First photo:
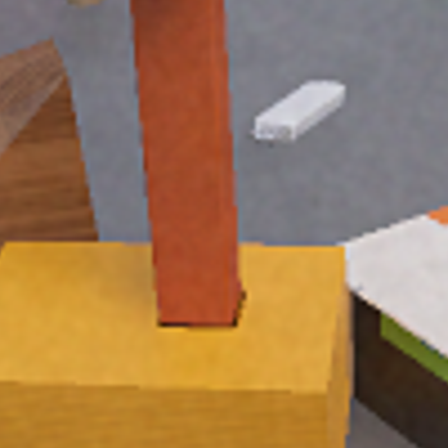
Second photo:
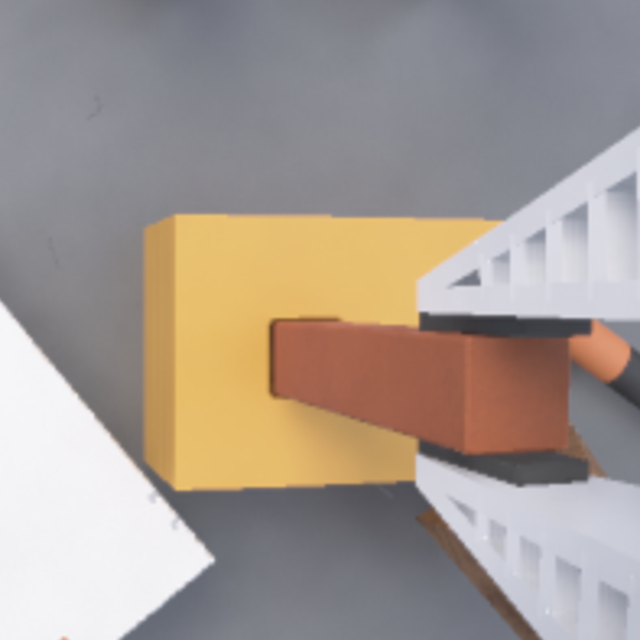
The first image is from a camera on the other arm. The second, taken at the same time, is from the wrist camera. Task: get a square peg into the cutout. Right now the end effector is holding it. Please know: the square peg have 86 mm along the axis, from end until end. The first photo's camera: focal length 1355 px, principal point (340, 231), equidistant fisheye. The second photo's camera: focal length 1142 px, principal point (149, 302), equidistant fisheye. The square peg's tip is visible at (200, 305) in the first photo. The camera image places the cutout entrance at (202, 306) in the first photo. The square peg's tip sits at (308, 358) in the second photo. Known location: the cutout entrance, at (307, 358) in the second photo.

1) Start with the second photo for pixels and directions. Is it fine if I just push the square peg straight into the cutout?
Yes. It's lined up and straight, so push it straight in.
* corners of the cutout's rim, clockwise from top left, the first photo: (171, 286), (245, 287), (235, 327), (157, 325)
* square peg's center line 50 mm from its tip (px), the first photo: (181, 47)
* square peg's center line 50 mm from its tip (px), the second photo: (407, 375)
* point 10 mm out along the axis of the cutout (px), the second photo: (323, 361)
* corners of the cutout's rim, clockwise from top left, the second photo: (270, 320), (343, 319), (343, 395), (270, 397)
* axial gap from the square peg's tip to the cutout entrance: 0.2 mm
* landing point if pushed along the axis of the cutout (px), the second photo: (308, 358)
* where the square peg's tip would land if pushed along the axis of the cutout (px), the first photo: (200, 306)
